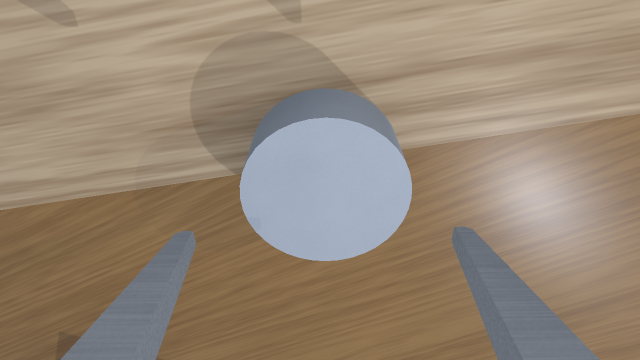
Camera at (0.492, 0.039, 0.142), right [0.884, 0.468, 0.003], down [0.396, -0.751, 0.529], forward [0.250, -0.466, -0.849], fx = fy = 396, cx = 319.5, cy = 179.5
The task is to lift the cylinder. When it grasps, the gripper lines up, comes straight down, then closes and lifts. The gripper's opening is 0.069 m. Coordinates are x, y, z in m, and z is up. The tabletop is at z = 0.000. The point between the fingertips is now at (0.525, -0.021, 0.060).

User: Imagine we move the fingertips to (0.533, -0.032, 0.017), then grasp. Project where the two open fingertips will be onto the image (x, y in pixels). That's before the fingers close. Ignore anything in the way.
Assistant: (233, 191) and (416, 188)

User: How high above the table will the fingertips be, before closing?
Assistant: 0.017 m

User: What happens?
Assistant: It's held firmly, and lifts cleanly.

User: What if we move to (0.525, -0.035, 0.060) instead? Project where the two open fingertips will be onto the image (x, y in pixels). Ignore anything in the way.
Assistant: (176, 271) and (419, 268)

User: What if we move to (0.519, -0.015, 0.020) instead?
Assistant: (214, 142) and (415, 139)

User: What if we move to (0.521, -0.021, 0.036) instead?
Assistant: (201, 183) and (420, 179)
